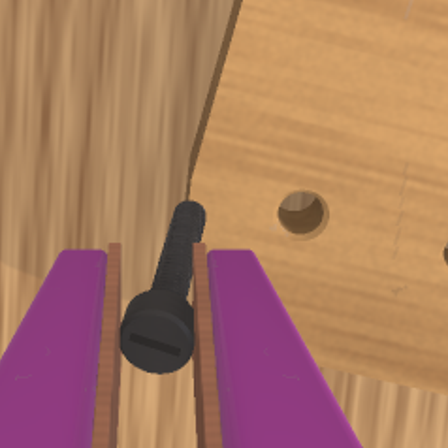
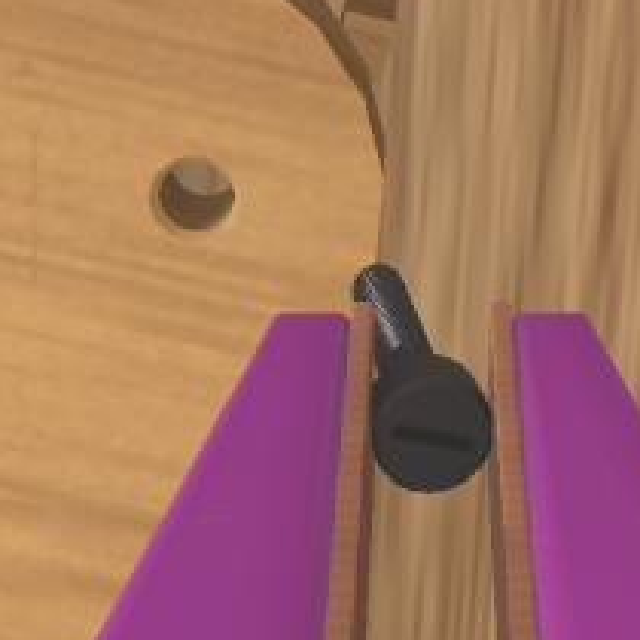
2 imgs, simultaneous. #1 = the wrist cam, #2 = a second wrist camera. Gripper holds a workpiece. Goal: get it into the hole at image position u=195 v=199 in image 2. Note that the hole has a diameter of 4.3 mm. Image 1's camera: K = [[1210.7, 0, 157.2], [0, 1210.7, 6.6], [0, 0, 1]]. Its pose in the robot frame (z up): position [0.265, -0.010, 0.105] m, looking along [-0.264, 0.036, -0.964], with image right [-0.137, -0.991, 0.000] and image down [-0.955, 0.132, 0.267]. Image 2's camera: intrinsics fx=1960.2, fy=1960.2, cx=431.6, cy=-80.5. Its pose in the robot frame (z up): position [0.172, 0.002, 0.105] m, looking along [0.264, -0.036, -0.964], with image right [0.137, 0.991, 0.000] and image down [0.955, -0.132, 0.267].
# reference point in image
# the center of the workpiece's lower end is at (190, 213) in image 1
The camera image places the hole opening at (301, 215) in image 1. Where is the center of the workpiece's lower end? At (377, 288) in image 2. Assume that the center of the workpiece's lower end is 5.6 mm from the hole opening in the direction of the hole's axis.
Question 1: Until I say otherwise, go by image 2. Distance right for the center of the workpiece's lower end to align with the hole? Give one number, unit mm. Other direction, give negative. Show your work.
Tip at (377, 288), hole at (195, 199)
Gap along the axis ≈ 5.6 mm
Pushed straight in, it lands at (379, 244)
Its miss has a component of 189.3 px right
Scale that way ≈ 17.43 px/mm
Offset = 189.3 / 17.43 = 10.9 mm
Answer: -10.9

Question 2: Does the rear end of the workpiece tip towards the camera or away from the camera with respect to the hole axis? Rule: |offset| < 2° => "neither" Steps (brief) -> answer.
Tip at (377, 288)
10 mm back along its center line: (404, 359)
If it were straight, that would be at (372, 378)
The difference has a component of 21.4 px towards the camera
At about 18.12 px/mm, that's 21.4 / 18.12 = 1.2 mm
Its rear end leans asin(1.2 / 10) = 7° that way, so its tip points away from the camera
Answer: towards

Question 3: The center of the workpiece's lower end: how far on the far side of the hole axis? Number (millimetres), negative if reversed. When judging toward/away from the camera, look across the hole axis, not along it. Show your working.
Image 2: tip at (377, 288), hole at (195, 199)
Image 1: tip at (190, 213), hole at (301, 215)
Let g be the gap along the axis, d the offset away from image 2's camera, and s the offset to the right in image 2
s ≈ 10.9 mm
In image 2 it looks 2.1 mm out along the axis: 0.41 g + 0.9 d - 0.1 s = 2.1
In image 1 it looks -2.5 mm out along the axis: 0.44 g - 0.81 d - 0.38 s = -2.5
Solving: g = 5.6 mm, d = 1.0 mm
Answer: 1.0

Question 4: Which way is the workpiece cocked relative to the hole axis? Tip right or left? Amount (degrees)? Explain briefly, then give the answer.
Tip at (377, 288)
10 mm back along its center line: (404, 359)
If it were straight, that would be at (372, 378)
The difference has a component of 28.8 px right
At about 20.0 px/mm, that's 28.8 / 20.0 = 1.4 mm
Its rear end leans asin(1.4 / 10) = 8° that way, so its tip points left
Answer: left, 8°
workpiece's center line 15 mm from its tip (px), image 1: (163, 312)
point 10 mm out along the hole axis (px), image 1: (314, 266)
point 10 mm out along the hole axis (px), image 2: (173, 276)
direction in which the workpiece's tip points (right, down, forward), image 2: [-0.16, -0.17, 0.97]
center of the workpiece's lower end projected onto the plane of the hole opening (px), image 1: (188, 187)
